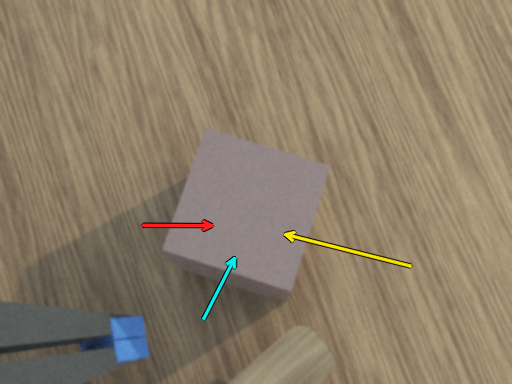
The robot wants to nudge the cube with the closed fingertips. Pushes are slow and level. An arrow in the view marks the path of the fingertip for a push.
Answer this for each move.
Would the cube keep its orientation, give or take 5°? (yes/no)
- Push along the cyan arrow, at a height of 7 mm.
yes
